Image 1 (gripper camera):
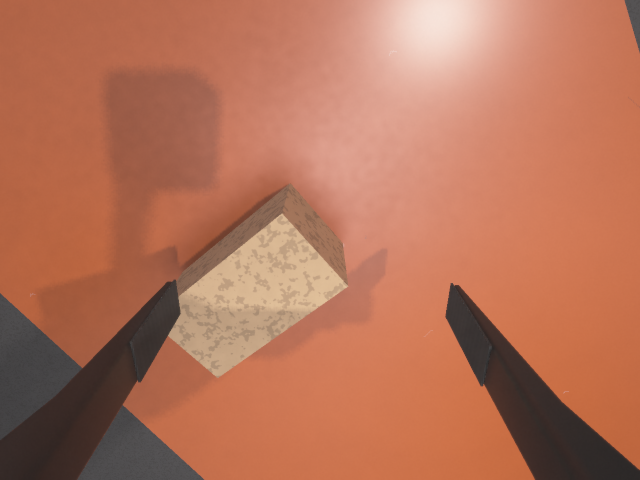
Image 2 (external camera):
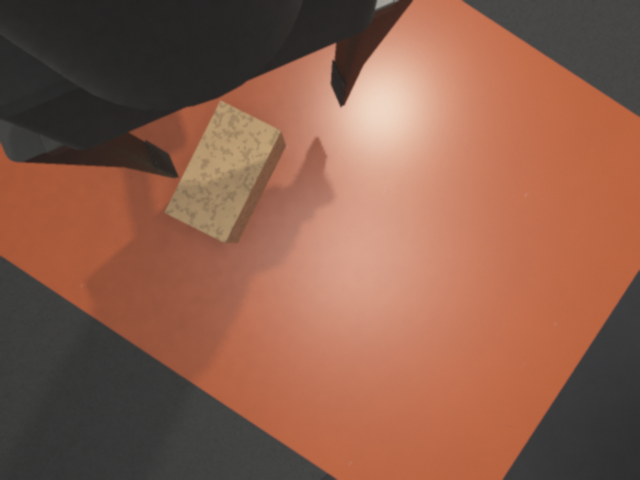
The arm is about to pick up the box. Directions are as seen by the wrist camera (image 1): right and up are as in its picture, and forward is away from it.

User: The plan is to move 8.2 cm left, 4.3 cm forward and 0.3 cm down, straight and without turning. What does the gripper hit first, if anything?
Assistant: The box

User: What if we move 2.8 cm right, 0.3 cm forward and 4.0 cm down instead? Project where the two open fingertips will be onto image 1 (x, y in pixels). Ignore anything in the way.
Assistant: (255, 398) and (518, 401)

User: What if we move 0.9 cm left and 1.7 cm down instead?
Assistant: (154, 342) and (424, 345)

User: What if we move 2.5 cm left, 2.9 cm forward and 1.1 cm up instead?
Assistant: (145, 263) and (370, 266)

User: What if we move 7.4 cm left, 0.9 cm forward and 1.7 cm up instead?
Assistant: (0, 250) and (254, 253)
